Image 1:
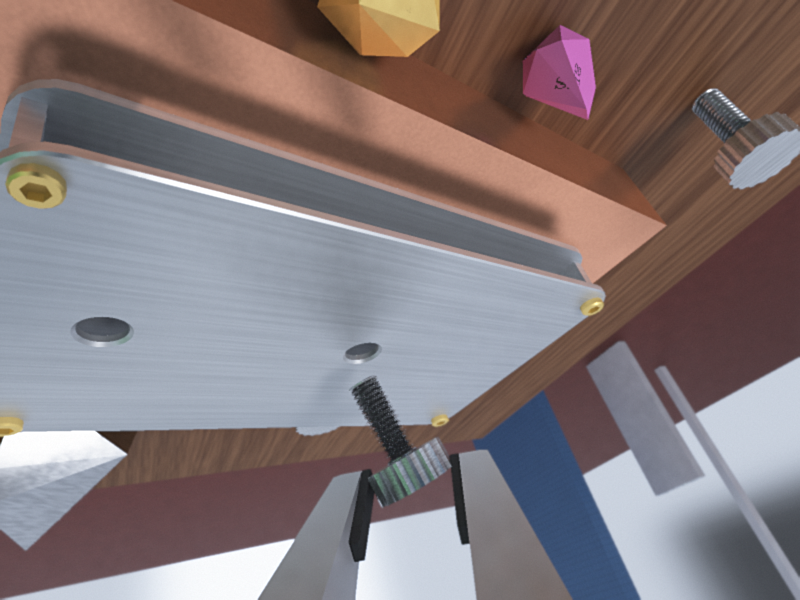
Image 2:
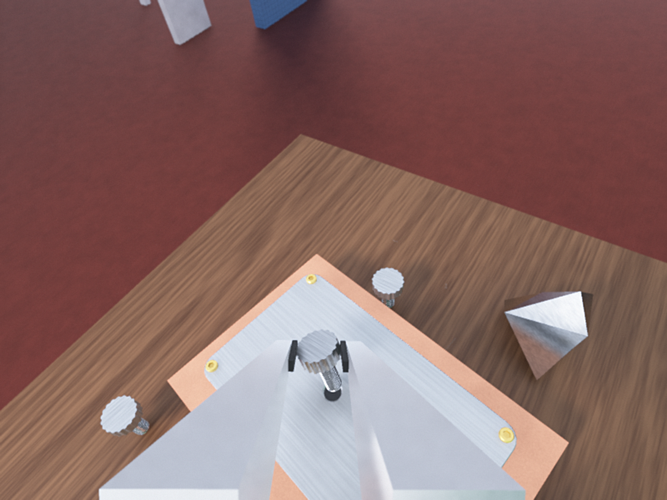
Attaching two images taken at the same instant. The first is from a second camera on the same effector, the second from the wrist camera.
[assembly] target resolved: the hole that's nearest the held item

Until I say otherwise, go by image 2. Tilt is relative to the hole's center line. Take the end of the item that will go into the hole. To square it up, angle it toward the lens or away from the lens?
Away from the lens

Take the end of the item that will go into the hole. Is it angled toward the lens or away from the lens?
Toward the lens

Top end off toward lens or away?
away

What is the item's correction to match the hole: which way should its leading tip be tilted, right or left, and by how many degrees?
Left, 6 degrees

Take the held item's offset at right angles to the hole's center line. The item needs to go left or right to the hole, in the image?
Left

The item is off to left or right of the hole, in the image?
Right

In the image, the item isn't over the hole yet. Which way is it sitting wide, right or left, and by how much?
Right, 2 mm
